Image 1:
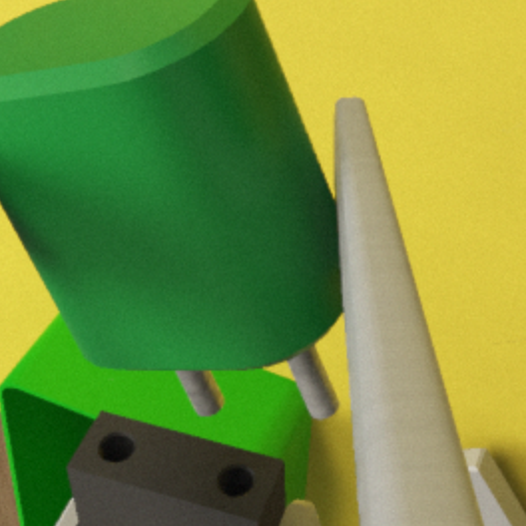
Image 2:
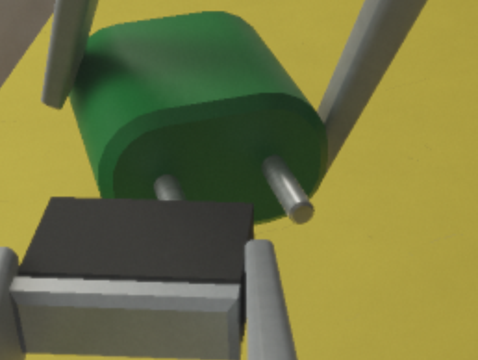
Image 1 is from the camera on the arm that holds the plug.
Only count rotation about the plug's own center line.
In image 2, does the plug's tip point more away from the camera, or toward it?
toward
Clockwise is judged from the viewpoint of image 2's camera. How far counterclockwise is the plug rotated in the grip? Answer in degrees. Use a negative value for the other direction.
24
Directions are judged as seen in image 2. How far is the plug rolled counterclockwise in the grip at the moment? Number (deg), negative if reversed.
24
